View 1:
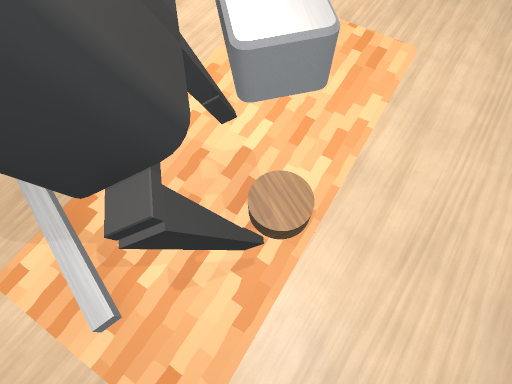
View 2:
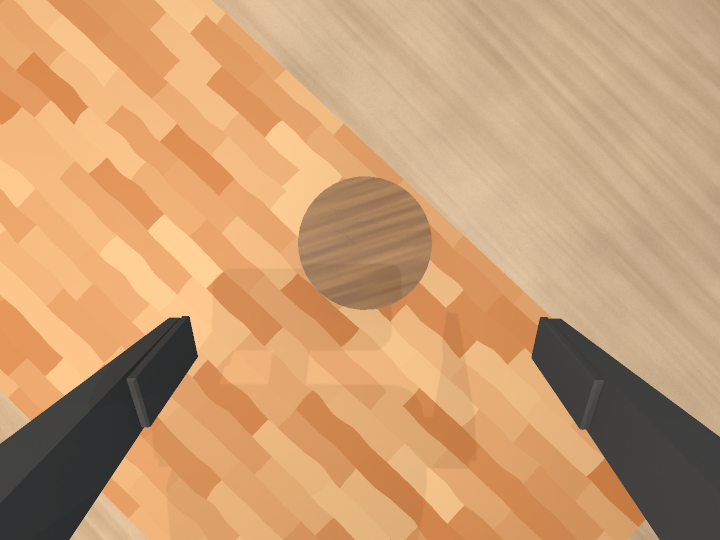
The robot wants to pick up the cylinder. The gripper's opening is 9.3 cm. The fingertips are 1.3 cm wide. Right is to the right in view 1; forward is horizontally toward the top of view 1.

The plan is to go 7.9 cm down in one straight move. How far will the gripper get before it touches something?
About 7.3 cm
